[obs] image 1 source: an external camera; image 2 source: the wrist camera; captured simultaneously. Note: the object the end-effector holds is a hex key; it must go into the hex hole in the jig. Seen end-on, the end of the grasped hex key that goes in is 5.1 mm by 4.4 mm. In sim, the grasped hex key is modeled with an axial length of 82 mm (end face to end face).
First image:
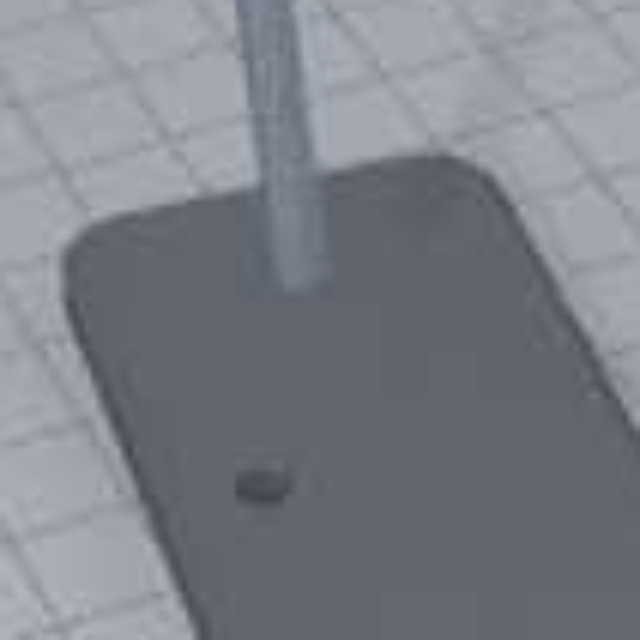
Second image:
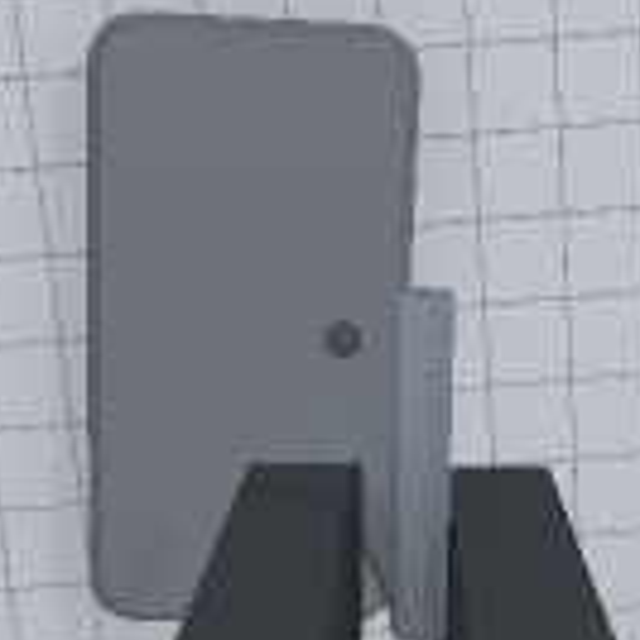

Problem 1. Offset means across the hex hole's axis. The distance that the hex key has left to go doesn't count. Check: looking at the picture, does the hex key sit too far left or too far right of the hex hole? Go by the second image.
Too far left
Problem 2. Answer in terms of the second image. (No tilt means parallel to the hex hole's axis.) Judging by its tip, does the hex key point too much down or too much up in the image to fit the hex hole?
up
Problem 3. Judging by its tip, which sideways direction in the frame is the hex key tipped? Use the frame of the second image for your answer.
Left
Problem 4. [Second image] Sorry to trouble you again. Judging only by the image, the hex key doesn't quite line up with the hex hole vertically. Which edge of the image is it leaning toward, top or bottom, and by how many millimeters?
Bottom, 2.3 mm
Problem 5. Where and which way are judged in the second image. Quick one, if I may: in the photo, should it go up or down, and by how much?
Up, 2.3 mm
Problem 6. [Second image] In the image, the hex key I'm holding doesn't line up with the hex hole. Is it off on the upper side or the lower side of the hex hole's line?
lower
